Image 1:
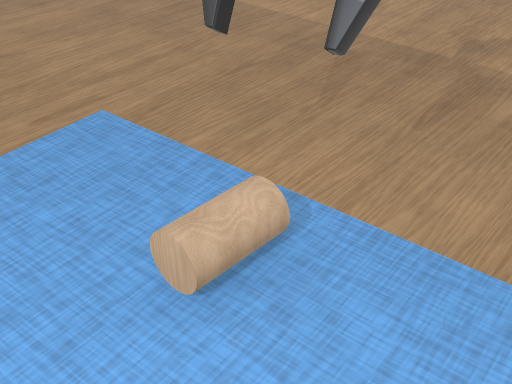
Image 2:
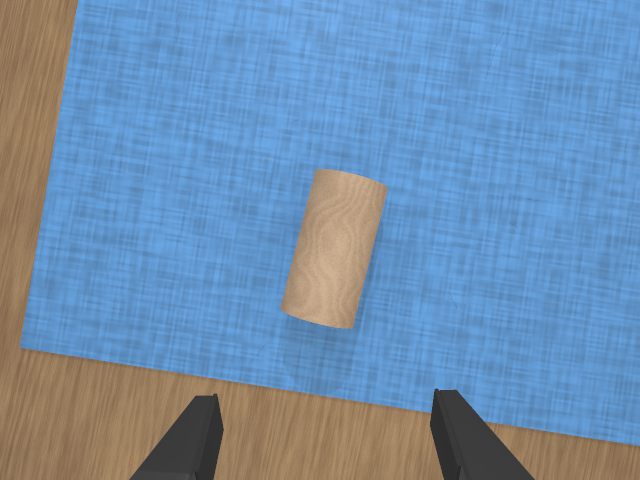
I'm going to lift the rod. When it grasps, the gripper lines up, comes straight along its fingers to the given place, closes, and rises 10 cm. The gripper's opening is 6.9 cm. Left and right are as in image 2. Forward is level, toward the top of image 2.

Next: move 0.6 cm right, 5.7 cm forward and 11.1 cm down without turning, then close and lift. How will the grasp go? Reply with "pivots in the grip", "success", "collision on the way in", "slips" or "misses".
success

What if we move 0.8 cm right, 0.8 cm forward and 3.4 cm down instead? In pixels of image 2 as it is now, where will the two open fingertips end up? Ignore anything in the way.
[260, 361] and [432, 357]

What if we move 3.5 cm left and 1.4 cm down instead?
[132, 397] and [324, 393]

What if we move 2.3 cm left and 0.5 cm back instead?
[150, 425] and [361, 421]

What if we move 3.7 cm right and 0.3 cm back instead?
[333, 421] and [545, 417]
